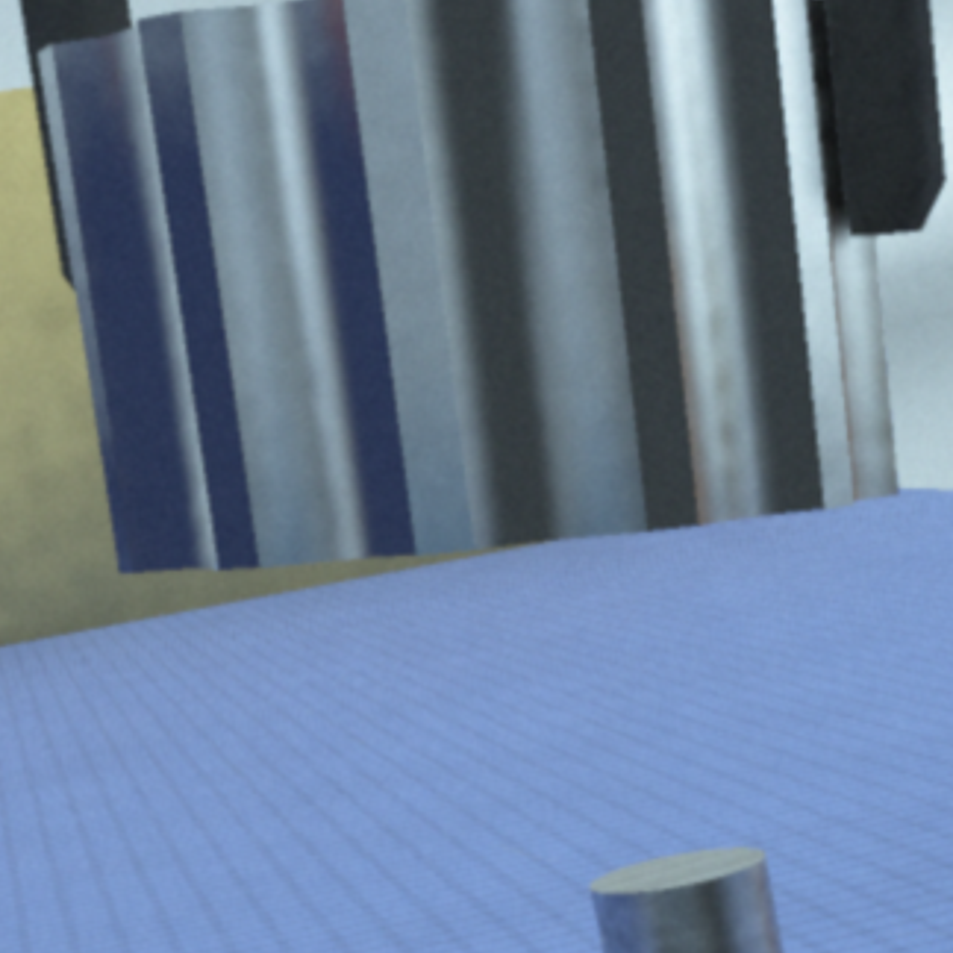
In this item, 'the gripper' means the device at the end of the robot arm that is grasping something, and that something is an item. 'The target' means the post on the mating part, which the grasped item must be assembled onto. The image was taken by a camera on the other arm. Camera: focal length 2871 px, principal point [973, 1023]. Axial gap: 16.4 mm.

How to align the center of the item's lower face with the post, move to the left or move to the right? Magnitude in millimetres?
4.3 mm right
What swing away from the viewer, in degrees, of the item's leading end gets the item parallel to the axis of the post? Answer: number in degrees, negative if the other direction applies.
+1
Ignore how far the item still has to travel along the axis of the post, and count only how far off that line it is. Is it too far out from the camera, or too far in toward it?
Too far out from the camera, 2.2 mm.
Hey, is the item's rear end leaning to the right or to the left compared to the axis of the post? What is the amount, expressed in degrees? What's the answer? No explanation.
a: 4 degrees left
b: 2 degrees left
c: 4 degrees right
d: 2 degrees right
c
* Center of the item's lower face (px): [513, 529]
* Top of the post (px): [677, 869]
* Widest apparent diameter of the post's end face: 179 px
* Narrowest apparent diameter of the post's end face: 32 px
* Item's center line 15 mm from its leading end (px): [470, 187]
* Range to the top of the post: 13.4 cm
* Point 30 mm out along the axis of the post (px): [547, 204]
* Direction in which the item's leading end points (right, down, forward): [0.09, 0.97, 0.22]
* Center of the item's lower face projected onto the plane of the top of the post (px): [584, 879]
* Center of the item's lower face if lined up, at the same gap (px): [608, 515]
